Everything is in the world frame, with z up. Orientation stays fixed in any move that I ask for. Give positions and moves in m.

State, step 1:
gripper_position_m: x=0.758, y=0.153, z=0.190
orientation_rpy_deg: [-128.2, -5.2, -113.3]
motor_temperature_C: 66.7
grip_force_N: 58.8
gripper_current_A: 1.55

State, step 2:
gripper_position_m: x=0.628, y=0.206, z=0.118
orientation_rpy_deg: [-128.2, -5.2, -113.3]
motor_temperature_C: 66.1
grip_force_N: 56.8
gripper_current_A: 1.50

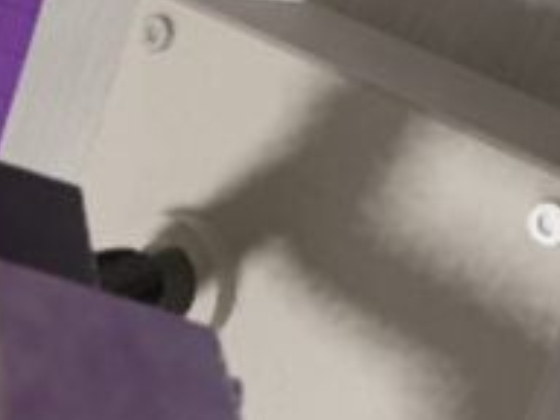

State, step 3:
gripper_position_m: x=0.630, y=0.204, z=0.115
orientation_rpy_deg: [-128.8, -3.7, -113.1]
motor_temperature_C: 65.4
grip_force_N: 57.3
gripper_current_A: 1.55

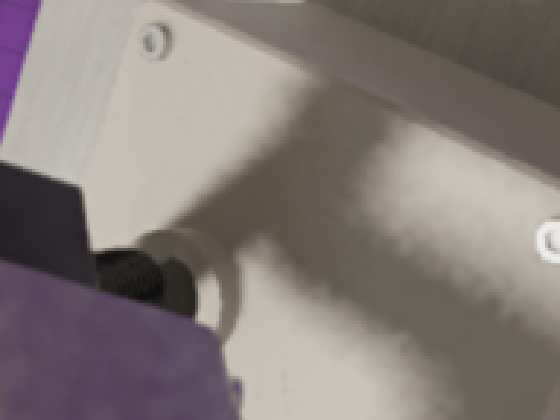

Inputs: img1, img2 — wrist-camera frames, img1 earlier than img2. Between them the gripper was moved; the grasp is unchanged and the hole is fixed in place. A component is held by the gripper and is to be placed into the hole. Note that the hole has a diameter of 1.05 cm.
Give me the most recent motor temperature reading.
65.4 C
